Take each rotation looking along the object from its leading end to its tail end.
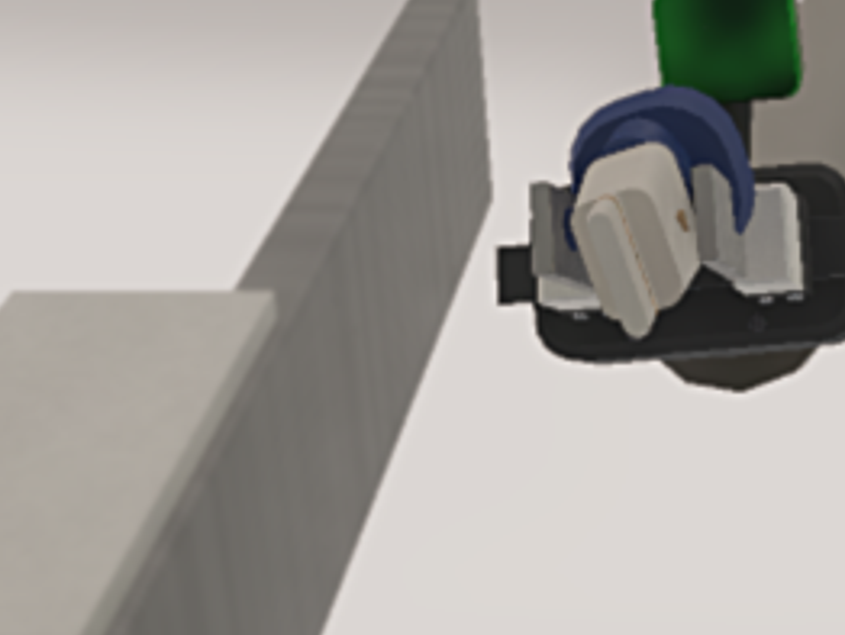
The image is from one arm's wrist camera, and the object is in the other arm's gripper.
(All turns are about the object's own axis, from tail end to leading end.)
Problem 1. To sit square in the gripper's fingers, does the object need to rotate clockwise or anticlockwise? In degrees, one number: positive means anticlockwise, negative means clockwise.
-13

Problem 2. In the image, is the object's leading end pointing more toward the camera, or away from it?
toward
